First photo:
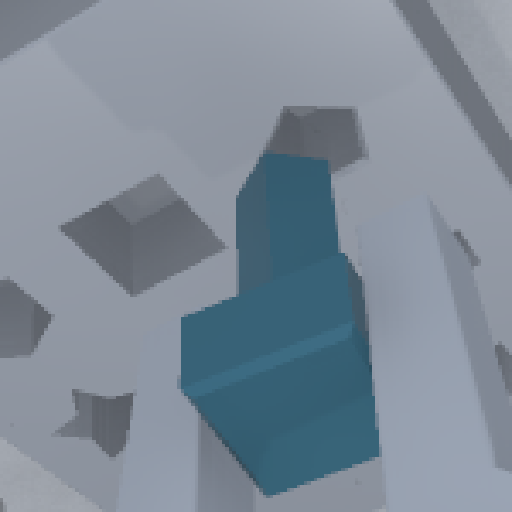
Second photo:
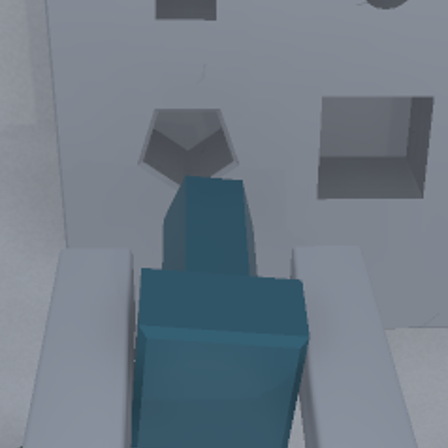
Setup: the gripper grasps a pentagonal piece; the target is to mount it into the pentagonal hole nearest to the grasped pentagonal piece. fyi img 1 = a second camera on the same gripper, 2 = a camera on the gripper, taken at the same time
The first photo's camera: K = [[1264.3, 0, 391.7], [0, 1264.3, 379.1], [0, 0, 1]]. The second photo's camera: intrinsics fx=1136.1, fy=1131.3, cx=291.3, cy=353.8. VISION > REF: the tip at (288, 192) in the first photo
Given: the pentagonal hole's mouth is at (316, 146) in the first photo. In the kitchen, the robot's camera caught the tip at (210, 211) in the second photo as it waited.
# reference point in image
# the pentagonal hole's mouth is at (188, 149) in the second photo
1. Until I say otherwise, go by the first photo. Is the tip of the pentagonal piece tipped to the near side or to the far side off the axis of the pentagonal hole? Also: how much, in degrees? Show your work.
Tip at (288, 192)
30 mm back along its center line: (301, 348)
If it were straight, that would be at (312, 364)
The difference has a component of 16.3 px to the near side
At about 5.93 px/mm, that's 16.3 / 5.93 = 2.7 mm
Its tail end leans asin(2.7 / 30) = 5° that way, so its tip points to the far side
Final answer: far side, 5 deg

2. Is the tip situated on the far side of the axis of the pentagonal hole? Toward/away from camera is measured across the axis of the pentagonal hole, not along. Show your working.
The first photo: tip at (288, 192), pentagonal hole at (316, 146)
The second photo: tip at (210, 211), pentagonal hole at (188, 149)
Let g be the gap along the axis, d the offset away from the first photo's camera, and s the offset to the right in the first photo
s ≈ -4.5 mm
In the first photo it looks 5.1 mm out along the axis: 0.63 g + 0.78 d + 0.02 s = 5.1
In the second photo it looks 8.9 mm out along the axis: 0.41 g - 0.83 d - 0.38 s = 8.9
Solving: g = 11.8 mm, d = -2.9 mm
Final answer: no

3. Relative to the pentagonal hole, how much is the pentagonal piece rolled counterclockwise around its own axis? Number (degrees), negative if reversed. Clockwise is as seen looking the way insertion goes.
-6

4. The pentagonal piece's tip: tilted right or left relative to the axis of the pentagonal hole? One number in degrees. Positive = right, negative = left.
2
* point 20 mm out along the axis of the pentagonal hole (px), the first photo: (332, 246)
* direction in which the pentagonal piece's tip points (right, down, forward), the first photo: [-0.11, -0.69, 0.71]
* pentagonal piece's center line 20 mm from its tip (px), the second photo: (212, 292)
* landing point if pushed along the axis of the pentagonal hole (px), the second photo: (208, 176)
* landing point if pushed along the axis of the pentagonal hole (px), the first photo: (280, 135)
